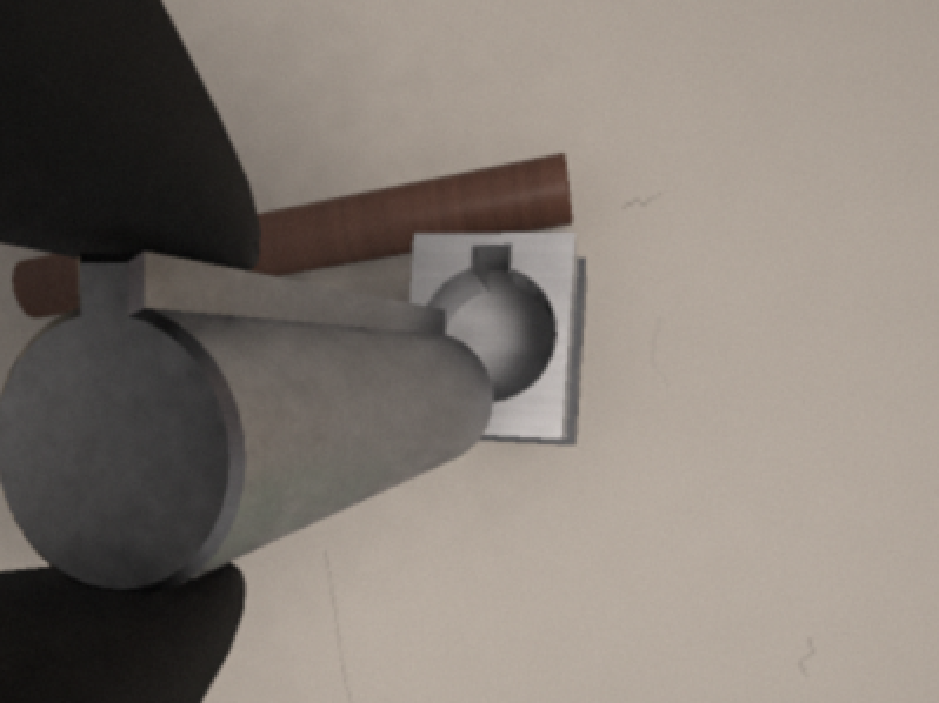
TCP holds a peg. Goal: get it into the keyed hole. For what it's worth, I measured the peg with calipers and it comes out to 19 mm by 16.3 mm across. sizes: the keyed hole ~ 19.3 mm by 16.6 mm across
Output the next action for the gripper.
Tilt the peg's tail end 5 degrees right and 5 degrees toward the top of the picture, pivoting on its tip. Shift the peg 6.7 mm right and 8.0 mm toward the top of the picture. Then slide it straight in.

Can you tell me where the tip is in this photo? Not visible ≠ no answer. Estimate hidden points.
(427, 398)

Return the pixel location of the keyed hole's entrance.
(486, 334)

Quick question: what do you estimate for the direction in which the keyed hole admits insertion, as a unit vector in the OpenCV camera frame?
[0.29, -0.03, 0.96]

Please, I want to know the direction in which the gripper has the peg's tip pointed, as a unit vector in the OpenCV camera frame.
[0.37, -0.11, 0.92]

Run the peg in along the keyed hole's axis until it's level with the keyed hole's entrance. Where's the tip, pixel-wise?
(432, 399)
